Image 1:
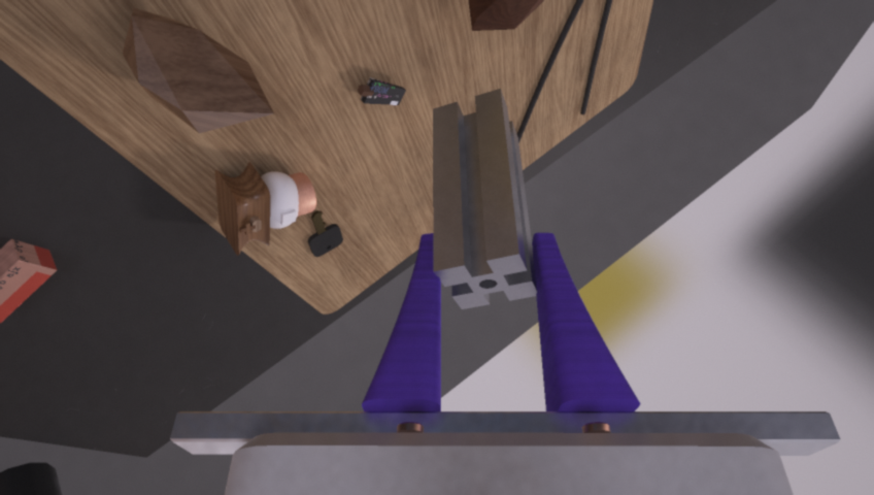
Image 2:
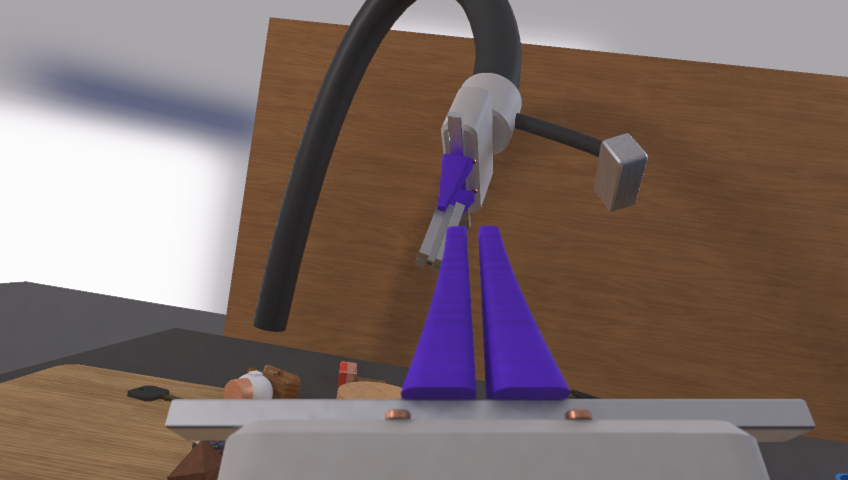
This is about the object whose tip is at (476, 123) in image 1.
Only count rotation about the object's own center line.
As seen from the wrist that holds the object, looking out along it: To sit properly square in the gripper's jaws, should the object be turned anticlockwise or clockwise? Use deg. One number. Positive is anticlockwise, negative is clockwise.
-20
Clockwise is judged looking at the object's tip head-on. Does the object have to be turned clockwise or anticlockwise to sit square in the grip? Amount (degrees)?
Anticlockwise, 20°
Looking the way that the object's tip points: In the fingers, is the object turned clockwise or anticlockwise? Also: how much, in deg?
Anticlockwise, 20°
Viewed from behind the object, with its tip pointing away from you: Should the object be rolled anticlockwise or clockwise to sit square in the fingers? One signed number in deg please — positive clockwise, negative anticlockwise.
+20
